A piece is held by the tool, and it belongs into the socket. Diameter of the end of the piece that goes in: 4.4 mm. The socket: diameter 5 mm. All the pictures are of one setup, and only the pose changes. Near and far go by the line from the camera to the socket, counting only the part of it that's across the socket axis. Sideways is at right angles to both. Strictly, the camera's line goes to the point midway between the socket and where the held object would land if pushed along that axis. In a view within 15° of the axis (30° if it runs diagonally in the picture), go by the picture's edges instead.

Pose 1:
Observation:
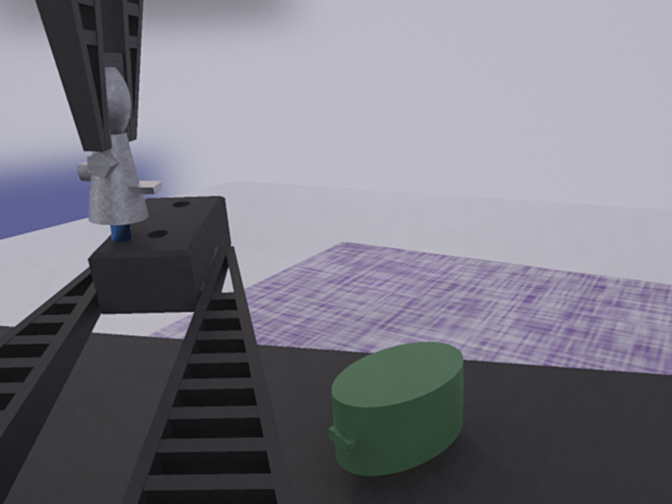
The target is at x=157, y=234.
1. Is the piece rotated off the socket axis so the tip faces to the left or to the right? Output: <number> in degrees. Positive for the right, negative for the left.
-6

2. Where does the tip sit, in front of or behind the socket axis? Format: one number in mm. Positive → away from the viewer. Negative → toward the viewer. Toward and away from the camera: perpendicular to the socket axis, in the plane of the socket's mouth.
-0.5

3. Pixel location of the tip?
x=121, y=239

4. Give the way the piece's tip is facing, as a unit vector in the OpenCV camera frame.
[-0.02, 0.95, 0.32]

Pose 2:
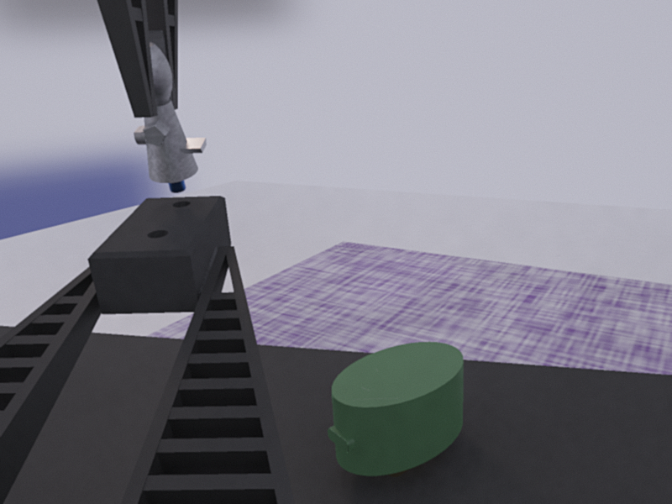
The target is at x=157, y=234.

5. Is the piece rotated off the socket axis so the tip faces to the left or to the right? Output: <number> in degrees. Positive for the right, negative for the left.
4

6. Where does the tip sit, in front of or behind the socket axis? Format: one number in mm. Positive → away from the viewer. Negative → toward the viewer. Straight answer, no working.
22.0

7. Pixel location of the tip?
x=178, y=189

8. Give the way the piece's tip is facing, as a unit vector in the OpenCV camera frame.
[0.05, 0.82, 0.57]
